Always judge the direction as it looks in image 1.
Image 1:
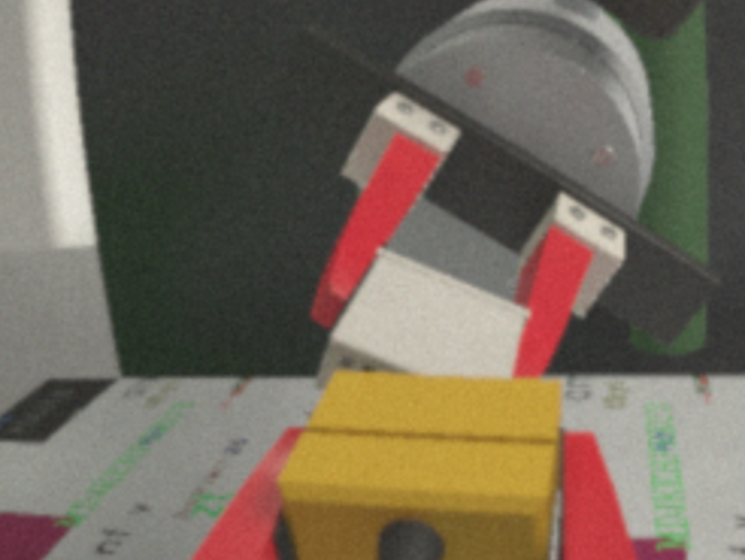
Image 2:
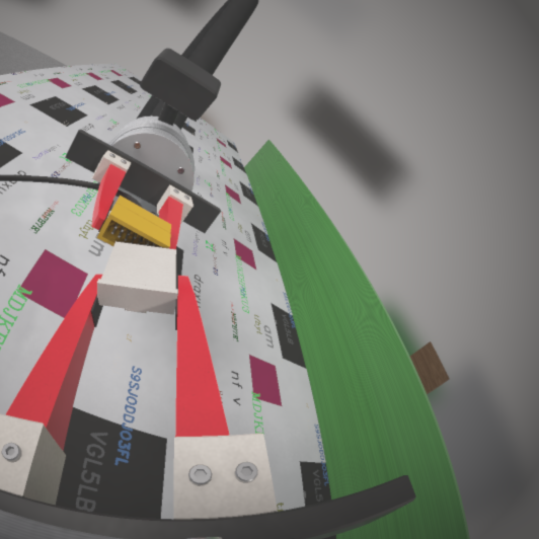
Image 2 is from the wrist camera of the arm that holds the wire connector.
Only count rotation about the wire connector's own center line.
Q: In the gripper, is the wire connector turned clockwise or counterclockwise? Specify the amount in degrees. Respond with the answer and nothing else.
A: counterclockwise, 8°
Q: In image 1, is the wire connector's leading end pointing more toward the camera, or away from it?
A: toward
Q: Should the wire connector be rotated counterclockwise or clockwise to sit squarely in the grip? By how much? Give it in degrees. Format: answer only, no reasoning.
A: clockwise, 8°
